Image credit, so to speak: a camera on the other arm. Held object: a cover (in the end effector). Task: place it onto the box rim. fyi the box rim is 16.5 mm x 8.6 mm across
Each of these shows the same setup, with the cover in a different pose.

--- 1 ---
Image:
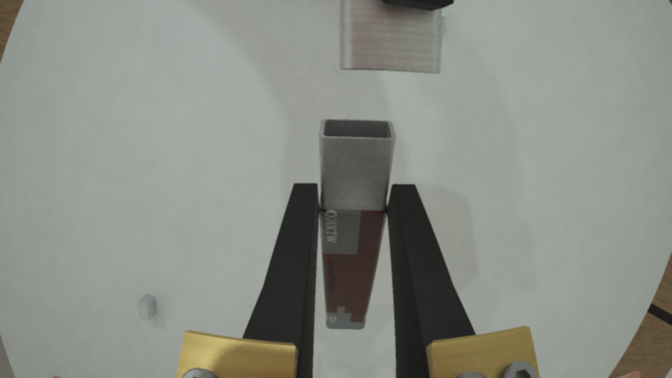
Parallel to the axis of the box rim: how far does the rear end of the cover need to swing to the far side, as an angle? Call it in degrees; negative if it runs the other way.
-18
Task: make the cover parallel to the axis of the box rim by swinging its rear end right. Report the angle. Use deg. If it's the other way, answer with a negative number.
+3
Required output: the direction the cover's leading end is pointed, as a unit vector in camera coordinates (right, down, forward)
[0.00, 0.92, 0.39]

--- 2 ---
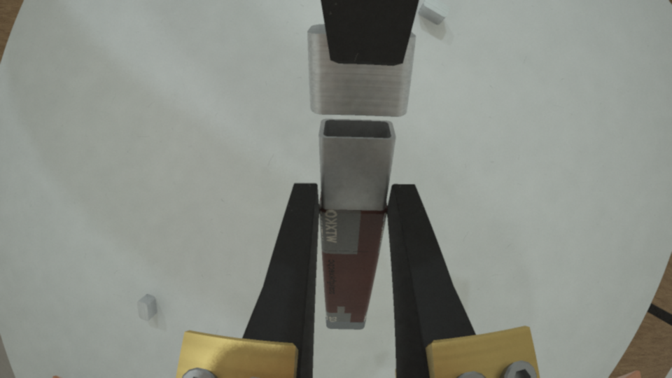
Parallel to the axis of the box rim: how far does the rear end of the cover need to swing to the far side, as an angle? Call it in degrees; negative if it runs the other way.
0
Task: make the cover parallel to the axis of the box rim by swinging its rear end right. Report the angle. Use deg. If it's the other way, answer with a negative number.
0
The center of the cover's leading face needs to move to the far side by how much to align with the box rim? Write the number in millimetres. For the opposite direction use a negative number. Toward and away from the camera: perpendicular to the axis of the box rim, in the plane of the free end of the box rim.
0.0
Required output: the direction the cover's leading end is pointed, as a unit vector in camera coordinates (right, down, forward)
[-0.01, 0.75, 0.66]

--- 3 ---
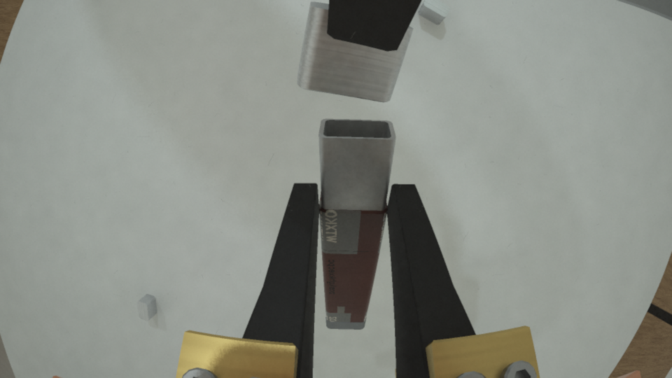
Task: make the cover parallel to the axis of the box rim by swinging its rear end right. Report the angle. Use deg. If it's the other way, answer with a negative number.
-12
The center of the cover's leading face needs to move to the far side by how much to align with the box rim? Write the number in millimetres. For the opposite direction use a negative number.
-2.1
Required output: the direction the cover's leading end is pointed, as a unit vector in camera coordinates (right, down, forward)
[-0.21, 0.74, 0.64]

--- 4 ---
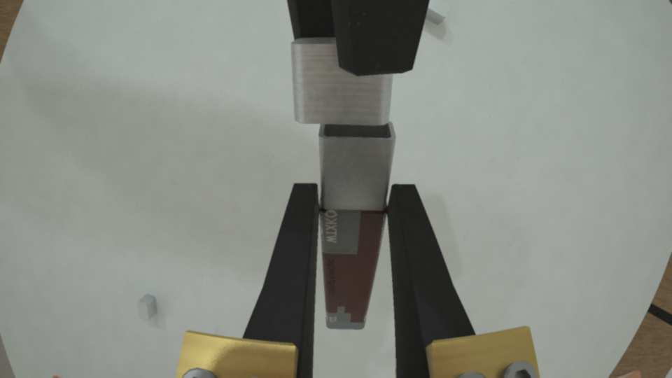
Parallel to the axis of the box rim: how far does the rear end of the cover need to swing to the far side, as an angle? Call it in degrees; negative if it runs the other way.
-6
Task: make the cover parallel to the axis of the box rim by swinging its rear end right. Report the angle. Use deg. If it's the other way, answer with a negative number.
0
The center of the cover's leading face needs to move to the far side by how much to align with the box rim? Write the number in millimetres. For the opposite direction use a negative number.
0.0
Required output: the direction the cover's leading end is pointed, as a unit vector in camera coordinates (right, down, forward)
[-0.01, 0.81, 0.58]

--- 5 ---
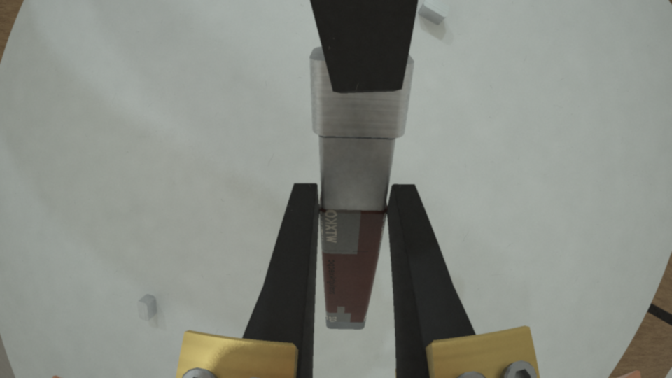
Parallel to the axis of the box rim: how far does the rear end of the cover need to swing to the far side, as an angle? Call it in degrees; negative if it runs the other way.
0
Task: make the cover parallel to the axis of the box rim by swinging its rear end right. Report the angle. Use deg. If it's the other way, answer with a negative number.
0
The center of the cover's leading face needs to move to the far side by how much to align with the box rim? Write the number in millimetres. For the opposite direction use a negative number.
-0.2
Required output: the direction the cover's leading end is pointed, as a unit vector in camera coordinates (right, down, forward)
[-0.01, 0.75, 0.66]

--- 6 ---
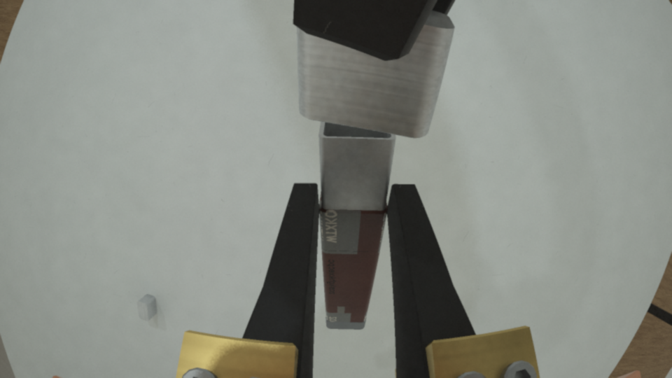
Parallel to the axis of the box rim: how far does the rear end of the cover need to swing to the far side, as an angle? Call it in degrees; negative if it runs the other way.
+5
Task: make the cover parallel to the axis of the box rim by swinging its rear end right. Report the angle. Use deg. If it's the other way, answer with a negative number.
-3
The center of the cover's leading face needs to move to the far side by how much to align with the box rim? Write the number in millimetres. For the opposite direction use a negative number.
+15.0
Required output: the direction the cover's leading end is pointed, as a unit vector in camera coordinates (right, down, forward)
[-0.04, 0.69, 0.72]

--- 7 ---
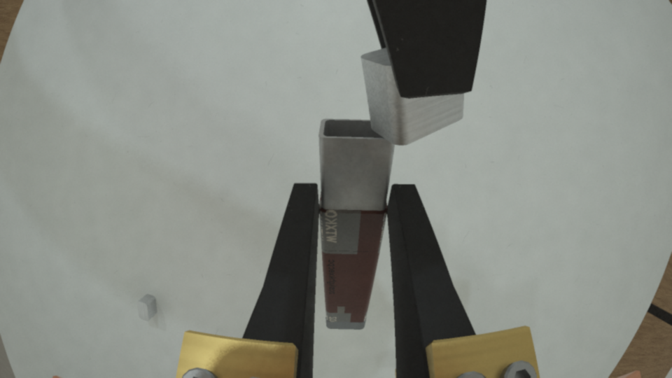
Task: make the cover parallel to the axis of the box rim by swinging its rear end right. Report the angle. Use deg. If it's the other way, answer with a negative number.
+11
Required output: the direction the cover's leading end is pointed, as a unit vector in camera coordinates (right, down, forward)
[0.18, 0.74, 0.64]

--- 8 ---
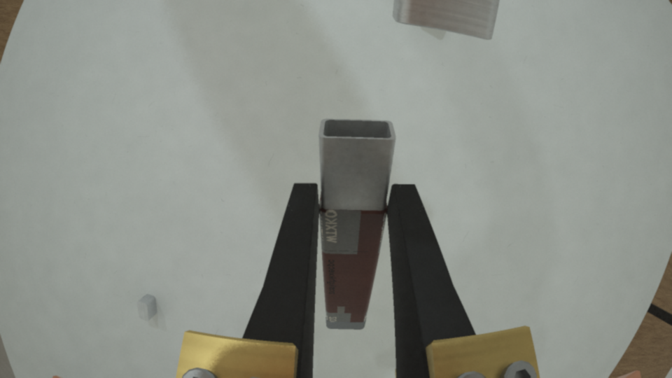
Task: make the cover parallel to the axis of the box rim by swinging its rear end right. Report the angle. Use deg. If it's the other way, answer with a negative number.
-2
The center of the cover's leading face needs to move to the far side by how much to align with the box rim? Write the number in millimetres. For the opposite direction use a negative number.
-5.3
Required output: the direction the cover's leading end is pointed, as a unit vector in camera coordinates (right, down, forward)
[-0.04, 0.75, 0.66]
